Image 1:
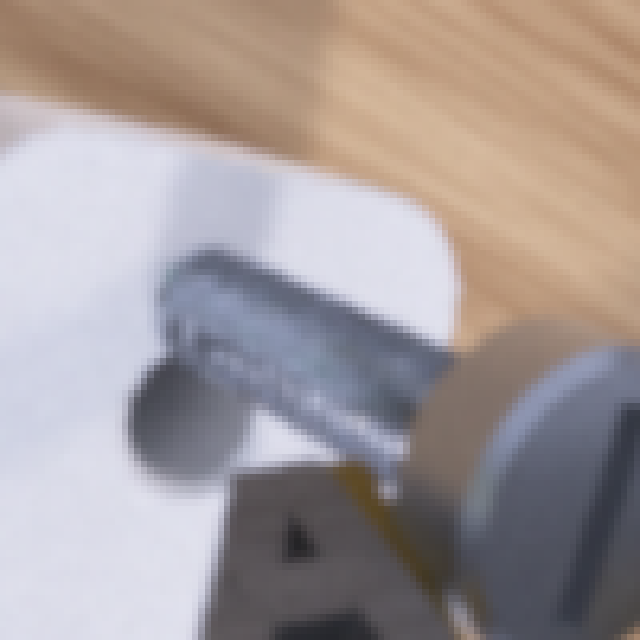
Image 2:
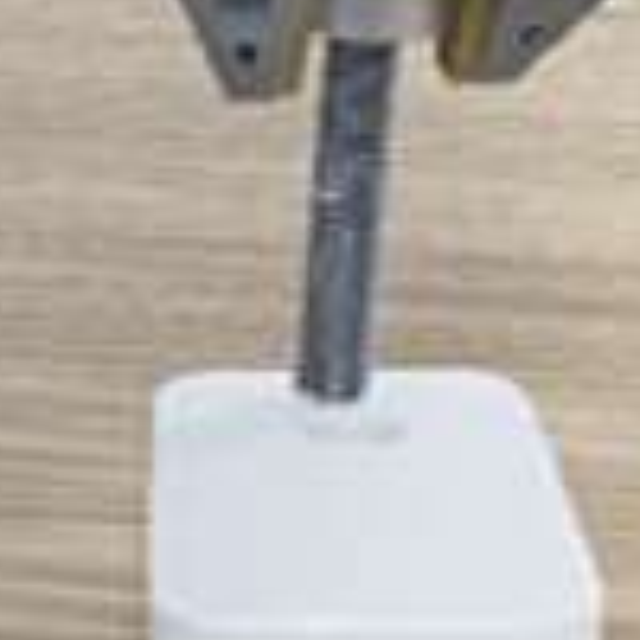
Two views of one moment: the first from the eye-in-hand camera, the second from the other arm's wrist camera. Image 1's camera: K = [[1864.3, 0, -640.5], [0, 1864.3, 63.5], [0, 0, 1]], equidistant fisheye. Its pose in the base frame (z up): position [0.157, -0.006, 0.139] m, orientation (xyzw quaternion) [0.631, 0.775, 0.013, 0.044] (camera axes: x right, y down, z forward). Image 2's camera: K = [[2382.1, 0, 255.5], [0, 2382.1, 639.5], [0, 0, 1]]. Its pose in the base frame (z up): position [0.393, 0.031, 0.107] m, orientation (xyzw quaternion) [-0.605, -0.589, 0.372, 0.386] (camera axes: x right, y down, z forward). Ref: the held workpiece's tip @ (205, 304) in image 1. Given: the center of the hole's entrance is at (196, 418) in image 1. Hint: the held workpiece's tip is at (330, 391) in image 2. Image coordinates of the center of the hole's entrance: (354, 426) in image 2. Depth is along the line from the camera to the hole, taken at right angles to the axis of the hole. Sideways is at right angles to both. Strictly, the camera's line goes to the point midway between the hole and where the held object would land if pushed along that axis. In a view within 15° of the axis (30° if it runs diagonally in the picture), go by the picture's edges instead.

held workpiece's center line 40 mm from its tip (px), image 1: (570, 500)
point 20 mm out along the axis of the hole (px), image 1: (327, 509)
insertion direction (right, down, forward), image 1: [0.05, -0.08, 1.00]
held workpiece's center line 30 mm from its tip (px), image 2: (357, 88)
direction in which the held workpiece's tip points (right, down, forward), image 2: [-0.07, 0.90, 0.44]
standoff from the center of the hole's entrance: 0.9 mm
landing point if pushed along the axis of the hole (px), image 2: (329, 400)
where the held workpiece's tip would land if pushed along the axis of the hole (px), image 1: (200, 301)

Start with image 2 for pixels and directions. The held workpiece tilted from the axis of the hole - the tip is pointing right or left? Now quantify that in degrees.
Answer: left, 4°

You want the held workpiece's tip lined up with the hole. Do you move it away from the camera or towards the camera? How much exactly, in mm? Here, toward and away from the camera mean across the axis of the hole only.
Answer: towards, 7.3 mm

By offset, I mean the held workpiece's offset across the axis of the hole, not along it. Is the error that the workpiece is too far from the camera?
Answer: Yes

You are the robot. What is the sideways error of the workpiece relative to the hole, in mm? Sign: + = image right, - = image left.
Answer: -2.5 mm

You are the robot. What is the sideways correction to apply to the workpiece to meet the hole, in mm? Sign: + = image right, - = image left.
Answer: +2.5 mm
